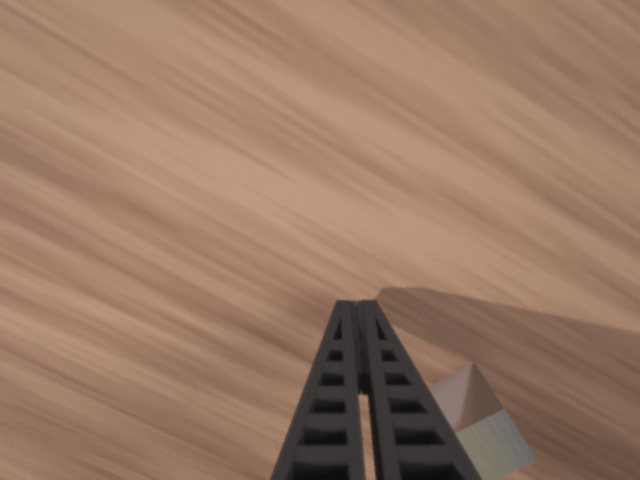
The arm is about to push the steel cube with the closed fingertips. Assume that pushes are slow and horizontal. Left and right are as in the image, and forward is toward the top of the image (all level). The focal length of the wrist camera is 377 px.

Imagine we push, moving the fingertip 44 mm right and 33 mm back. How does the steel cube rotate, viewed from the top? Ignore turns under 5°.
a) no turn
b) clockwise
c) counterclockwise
b
